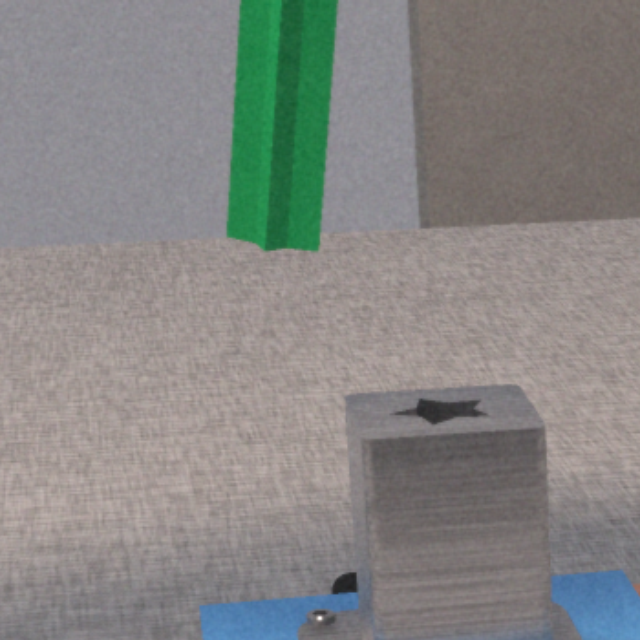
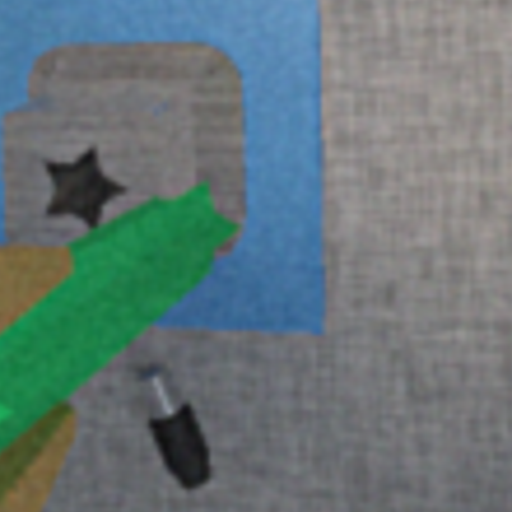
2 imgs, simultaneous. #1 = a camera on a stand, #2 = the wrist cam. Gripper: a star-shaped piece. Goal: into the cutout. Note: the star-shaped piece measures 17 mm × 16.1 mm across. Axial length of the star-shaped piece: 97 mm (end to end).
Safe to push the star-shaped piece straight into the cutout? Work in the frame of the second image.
No. Tilt the star-shaped piece's rear end 8.0° to the right and 3.2° toward the bottom of the picture, pivoting on its leading end. Move the star-shaped piece 29.1 mm to the left and 2.6 mm toward the bottom of the picture. Then push it straight in.
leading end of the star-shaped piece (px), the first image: [276, 241]
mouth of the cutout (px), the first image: [443, 410]
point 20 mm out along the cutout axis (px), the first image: [437, 308]
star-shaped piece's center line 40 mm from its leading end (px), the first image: [291, 18]
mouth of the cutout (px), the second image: [81, 189]
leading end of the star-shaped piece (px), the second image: [194, 226]
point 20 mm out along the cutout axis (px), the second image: [58, 212]
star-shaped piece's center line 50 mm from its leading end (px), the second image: [96, 293]
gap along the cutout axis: 34.3 mm
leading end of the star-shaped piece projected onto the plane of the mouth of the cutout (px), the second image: [216, 184]
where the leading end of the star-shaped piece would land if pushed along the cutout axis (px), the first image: [290, 422]

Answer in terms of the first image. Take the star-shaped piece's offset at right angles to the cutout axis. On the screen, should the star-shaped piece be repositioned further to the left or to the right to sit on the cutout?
It should be repositioned further to the right.

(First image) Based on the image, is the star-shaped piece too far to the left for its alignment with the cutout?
Yes

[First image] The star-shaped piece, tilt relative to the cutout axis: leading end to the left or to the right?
left

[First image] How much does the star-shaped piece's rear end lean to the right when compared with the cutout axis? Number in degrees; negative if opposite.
8.2
